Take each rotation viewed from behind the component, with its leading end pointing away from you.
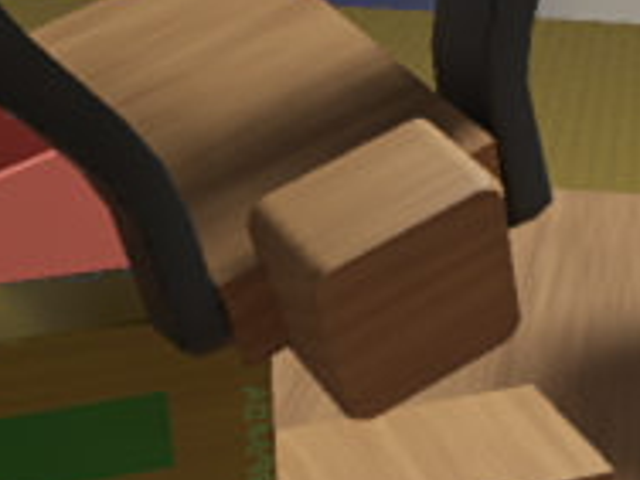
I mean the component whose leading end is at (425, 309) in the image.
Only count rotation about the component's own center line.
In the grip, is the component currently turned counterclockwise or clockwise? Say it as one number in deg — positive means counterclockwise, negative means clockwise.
-7
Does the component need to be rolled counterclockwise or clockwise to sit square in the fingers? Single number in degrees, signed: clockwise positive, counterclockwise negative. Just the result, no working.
-7
